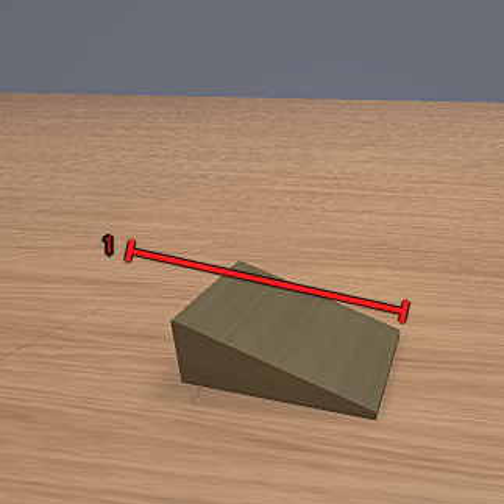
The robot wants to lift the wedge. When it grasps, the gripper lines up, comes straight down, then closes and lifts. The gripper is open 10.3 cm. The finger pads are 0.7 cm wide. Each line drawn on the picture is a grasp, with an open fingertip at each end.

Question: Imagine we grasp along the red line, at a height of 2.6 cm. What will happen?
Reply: The fingers miss it, and close on air.
